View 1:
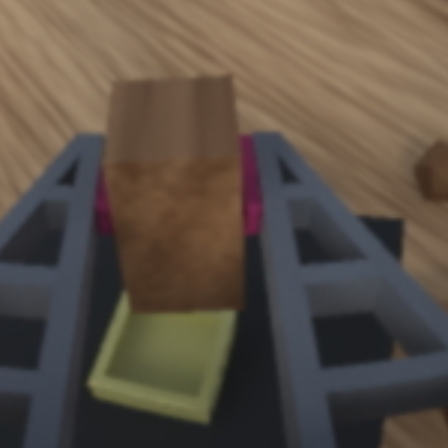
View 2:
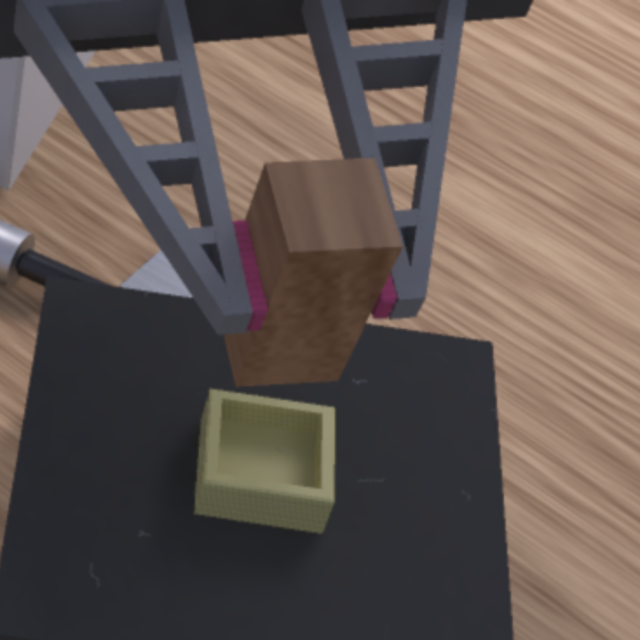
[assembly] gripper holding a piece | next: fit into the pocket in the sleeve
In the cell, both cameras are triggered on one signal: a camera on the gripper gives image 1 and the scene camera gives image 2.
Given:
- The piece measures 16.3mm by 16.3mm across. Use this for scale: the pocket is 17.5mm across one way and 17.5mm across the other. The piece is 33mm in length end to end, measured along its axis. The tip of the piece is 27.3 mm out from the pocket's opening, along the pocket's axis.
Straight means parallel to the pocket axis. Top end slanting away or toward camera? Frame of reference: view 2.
toward
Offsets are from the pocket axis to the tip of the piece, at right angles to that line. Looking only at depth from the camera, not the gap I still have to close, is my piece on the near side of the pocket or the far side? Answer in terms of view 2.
It's on the near side.
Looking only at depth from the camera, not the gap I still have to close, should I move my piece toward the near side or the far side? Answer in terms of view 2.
Toward the far side.
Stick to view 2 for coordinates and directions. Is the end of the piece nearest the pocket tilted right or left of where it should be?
left
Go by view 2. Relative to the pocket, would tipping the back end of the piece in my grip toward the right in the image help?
No
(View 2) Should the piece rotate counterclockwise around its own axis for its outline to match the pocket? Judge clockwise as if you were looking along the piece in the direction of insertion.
no
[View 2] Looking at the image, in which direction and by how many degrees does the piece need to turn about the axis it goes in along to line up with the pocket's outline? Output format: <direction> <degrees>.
clockwise 16
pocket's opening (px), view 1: (163, 347)
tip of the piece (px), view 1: (186, 271)
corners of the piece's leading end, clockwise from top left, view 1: (135, 235), (236, 230), (242, 310), (130, 314)
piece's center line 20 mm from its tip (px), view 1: (178, 186)
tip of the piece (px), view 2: (276, 341)
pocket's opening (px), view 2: (270, 442)
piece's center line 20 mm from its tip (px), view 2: (309, 262)
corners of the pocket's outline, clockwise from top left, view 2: (222, 398), (322, 413), (321, 489), (217, 473)
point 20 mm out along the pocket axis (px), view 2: (296, 361)
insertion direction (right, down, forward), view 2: [-0.05, 0.62, 0.78]
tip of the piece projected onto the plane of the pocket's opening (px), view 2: (241, 454)
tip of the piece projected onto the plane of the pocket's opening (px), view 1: (194, 336)
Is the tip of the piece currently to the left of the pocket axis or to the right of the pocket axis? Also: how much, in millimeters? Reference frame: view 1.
5.9 mm right
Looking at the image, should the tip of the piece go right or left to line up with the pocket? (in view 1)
left
